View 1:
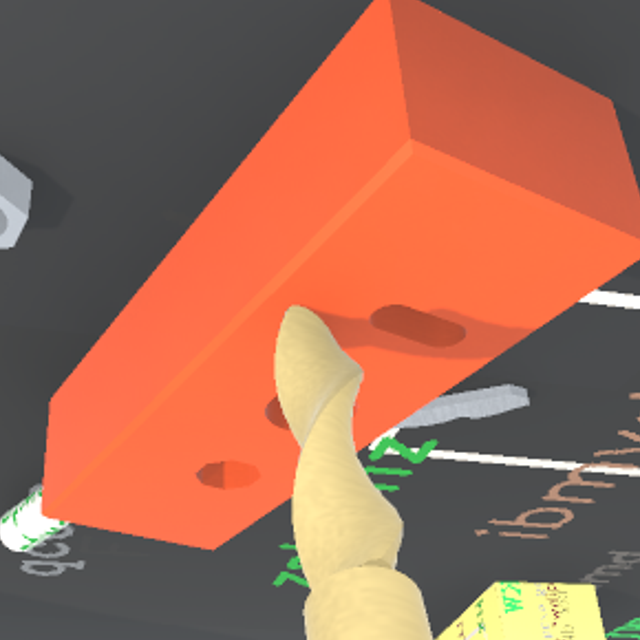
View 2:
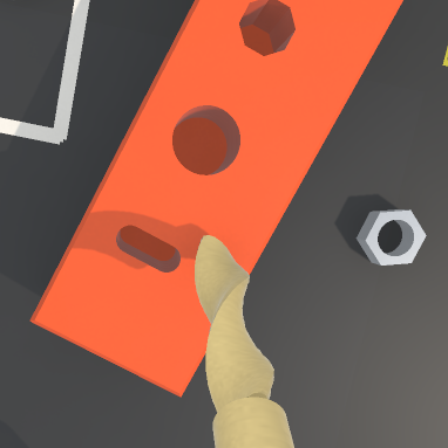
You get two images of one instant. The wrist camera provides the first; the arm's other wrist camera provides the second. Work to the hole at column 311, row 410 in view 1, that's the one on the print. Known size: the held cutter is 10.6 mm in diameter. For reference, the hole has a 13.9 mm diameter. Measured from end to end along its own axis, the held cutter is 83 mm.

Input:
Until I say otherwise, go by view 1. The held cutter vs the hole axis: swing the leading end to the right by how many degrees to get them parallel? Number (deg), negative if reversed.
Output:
3.4

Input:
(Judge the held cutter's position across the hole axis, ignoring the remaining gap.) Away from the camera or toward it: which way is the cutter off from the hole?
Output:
toward

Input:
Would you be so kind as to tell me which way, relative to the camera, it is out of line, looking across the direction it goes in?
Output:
Toward the camera

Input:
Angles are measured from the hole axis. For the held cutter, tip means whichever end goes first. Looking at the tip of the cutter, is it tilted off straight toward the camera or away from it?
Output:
Away
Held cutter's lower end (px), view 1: [311, 336]
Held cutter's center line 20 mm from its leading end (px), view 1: [329, 429]
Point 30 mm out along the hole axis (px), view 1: [324, 606]
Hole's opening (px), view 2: [206, 140]
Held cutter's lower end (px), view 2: [217, 254]
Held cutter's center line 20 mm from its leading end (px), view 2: [228, 311]
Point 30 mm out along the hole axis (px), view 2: [225, 125]
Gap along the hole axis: 2.1 mm
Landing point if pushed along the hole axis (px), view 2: [216, 253]
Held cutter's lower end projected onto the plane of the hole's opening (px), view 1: [310, 322]

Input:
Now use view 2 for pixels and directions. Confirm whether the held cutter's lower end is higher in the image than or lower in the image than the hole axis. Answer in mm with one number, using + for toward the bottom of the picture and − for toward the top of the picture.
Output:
23.0

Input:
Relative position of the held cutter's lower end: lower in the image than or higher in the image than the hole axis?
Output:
Lower
